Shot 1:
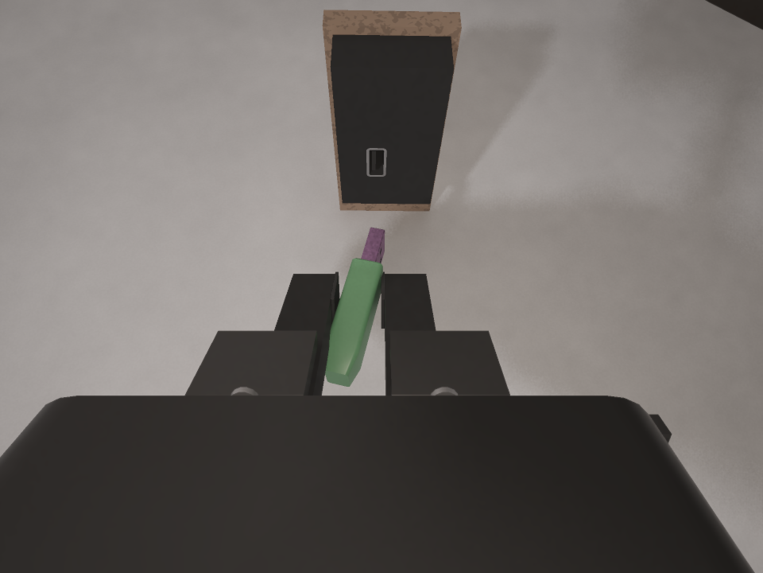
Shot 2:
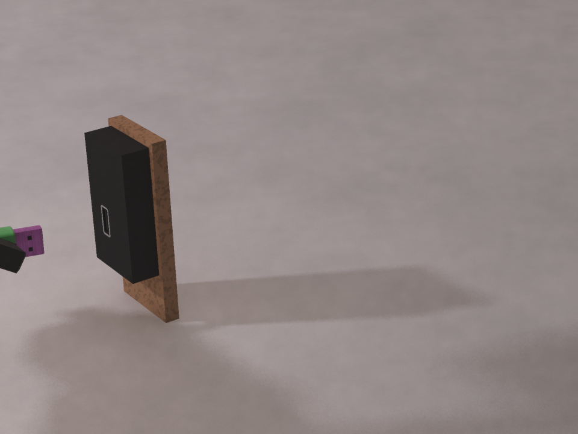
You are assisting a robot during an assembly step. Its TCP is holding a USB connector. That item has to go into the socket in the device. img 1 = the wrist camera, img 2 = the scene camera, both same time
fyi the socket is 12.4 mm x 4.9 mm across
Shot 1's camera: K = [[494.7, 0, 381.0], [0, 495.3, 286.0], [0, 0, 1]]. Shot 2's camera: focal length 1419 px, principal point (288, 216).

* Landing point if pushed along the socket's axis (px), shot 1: (378, 161)

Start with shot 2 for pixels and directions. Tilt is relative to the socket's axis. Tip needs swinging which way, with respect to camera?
Away from the camera.

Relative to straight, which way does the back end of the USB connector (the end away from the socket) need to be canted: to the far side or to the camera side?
Camera side

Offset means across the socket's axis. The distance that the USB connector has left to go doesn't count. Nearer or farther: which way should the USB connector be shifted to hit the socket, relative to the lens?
Farther

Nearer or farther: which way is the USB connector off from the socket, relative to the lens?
Nearer
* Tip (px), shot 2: (42, 239)

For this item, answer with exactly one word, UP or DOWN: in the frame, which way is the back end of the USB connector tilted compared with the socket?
UP
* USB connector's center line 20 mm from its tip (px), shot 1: (361, 295)
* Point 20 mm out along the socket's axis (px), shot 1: (376, 211)
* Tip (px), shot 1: (377, 239)
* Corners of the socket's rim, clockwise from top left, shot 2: (101, 206), (107, 210), (109, 235), (104, 232)
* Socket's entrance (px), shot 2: (105, 221)
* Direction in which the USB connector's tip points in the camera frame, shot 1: [0.23, -0.85, 0.47]
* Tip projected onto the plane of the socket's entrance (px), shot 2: (106, 220)
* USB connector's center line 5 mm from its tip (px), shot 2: (30, 241)
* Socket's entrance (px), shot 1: (376, 162)
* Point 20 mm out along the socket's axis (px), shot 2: (64, 233)
